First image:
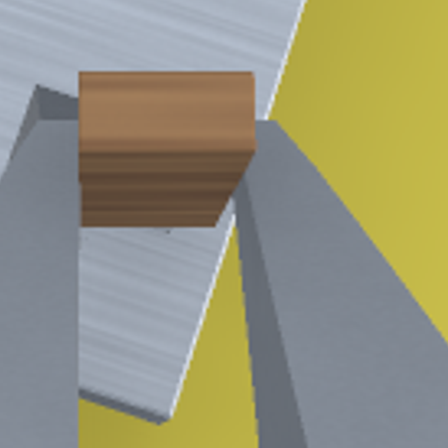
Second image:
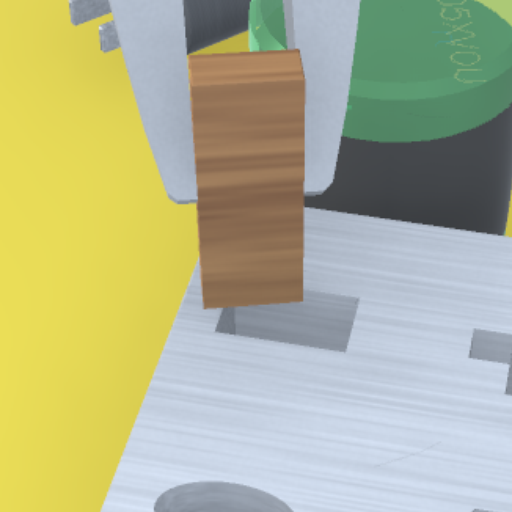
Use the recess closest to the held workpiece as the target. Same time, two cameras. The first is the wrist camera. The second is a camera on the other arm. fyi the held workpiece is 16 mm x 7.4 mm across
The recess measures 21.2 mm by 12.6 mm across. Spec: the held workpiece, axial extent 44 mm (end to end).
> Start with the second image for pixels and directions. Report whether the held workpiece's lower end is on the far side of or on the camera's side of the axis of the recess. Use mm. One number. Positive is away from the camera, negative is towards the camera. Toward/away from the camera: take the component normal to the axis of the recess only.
4.4
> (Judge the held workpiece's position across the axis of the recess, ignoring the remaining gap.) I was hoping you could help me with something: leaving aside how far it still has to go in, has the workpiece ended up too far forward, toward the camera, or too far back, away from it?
back
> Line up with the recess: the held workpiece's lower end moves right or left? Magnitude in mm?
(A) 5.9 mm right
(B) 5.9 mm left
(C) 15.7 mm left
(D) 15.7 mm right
A
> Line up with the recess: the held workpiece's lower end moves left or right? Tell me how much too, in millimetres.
5.9 mm right
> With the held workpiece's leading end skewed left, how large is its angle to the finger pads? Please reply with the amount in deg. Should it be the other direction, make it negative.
0
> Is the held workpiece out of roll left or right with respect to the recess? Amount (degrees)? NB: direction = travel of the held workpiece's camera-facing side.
19° right
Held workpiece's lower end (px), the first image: (147, 196)
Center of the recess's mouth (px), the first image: (101, 158)
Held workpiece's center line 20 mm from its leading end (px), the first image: (154, 163)
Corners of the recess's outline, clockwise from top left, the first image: (35, 84), (200, 137), (168, 234), (1, 179)
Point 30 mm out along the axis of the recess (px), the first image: (104, 98)
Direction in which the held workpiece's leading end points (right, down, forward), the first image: [0.00, 0.22, 0.98]
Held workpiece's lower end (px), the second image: (251, 290)
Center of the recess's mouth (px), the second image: (288, 314)
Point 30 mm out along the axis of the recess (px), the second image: (288, 169)
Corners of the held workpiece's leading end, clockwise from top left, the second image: (200, 278), (297, 271), (303, 302), (203, 310)
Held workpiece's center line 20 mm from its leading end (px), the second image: (249, 196)
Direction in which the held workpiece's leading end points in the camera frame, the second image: [-0.02, 0.70, 0.71]
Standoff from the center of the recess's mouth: 1.2 mm
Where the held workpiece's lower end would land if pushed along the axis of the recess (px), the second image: (251, 296)
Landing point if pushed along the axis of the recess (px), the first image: (147, 198)
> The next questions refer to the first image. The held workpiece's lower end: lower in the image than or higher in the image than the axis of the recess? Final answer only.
Lower
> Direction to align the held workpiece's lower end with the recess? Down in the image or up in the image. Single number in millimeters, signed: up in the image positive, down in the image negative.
4.9
